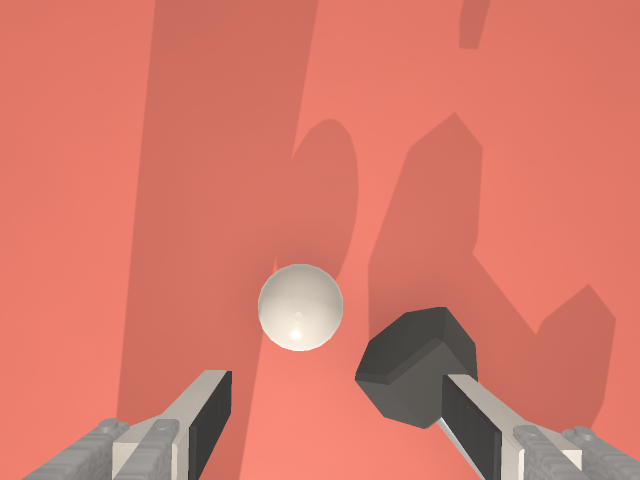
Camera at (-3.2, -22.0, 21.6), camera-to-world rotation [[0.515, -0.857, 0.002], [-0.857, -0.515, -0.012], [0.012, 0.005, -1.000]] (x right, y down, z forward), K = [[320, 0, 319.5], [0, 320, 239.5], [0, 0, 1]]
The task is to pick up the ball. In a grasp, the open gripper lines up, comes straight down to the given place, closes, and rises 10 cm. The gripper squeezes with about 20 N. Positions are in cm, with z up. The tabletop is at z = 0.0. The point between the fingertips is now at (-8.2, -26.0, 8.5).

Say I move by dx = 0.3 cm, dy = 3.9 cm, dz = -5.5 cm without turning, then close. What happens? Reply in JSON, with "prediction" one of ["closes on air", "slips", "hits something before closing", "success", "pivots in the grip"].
{"prediction": "success"}

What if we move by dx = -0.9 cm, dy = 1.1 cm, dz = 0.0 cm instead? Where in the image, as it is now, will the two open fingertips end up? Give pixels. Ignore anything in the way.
(197, 398) and (407, 402)

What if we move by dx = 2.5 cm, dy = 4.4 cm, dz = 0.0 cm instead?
(169, 282) and (380, 287)

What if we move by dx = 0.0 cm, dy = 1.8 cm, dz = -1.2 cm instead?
(204, 359) and (397, 362)

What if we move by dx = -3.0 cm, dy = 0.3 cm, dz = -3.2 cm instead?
(213, 409) and (382, 412)

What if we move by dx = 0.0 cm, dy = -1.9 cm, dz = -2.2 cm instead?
(278, 390) and (457, 393)

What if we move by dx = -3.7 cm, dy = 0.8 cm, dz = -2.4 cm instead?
(191, 424) and (369, 427)

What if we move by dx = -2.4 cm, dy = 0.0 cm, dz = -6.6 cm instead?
(239, 374) and (379, 377)

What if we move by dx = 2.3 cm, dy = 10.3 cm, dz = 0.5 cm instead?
(31, 211) and (252, 216)
